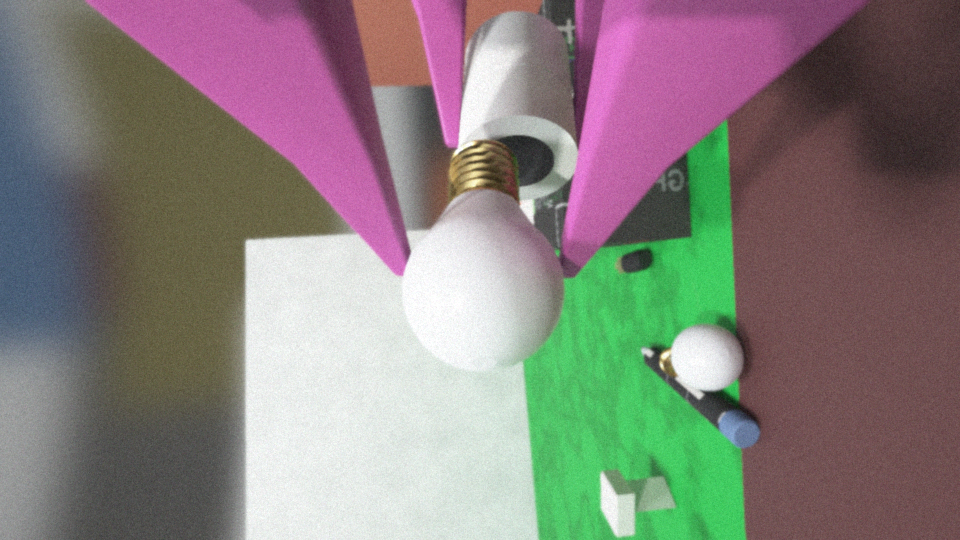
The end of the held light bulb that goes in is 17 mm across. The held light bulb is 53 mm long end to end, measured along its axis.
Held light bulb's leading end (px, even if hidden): [483, 164]
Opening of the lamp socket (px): [517, 162]
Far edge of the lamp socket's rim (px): [516, 187]
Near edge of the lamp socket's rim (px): [519, 134]
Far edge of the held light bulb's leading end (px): [484, 186]
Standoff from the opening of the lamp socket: 2.5 mm
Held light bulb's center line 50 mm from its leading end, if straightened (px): [476, 356]
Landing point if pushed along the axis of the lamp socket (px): [484, 156]

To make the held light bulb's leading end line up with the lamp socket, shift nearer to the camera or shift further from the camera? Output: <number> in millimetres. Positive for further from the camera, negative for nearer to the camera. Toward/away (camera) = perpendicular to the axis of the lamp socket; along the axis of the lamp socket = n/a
1.9

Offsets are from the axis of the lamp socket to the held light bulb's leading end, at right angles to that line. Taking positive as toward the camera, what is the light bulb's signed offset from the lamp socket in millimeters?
+1.9 mm

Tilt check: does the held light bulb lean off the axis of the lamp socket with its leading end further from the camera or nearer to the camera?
Further

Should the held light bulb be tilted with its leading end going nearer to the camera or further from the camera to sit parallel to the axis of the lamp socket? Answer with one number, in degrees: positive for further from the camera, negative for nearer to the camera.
-4

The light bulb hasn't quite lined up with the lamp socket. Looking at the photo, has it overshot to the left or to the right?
It has overshot to the left.

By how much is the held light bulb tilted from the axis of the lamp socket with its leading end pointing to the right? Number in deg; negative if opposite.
-2

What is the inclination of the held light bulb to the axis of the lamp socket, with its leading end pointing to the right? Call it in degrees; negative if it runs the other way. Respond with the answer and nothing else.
-2
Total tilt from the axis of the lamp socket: 4 degrees
